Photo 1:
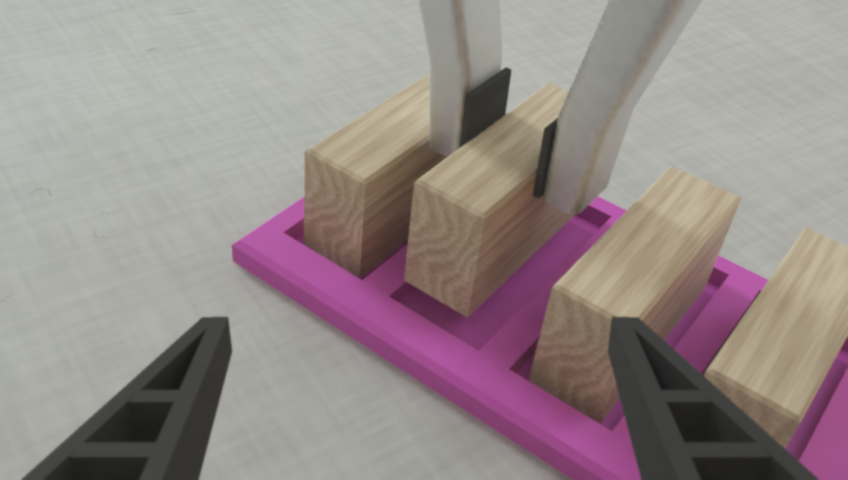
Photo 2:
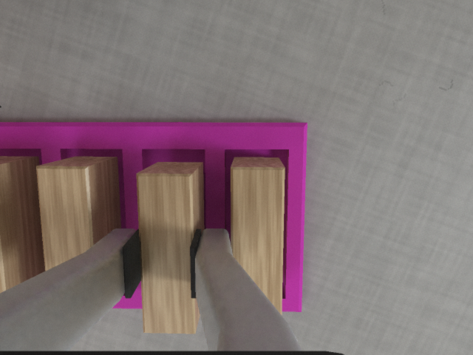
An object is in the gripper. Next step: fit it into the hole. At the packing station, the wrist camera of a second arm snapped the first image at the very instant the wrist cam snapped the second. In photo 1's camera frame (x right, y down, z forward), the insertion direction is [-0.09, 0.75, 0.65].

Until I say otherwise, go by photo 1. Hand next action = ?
It's lined up and straight, so slide it straight in.
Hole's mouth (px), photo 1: (507,253)
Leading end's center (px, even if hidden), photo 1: (500,241)
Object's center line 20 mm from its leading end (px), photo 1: (512,181)
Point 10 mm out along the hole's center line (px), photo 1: (513,224)
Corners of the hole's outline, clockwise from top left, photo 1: (388,296), (530,176), (611,216), (478,350)
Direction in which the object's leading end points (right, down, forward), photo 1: [-0.09, 0.75, 0.65]
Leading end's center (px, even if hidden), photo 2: (182,229)
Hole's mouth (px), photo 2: (175,225)
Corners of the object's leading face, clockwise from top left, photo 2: (160,163), (201,164), (203,291), (164,291)
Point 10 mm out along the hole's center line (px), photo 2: (170,232)
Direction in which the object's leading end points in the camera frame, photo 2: [0.04, -0.17, 0.99]
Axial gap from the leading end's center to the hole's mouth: 1 mm
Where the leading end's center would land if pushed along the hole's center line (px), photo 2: (183,228)
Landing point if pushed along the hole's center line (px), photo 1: (499,245)

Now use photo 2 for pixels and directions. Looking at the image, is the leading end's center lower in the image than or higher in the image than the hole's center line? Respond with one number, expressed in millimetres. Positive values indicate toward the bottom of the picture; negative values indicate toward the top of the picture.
1

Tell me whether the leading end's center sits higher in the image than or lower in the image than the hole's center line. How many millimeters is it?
1 mm lower
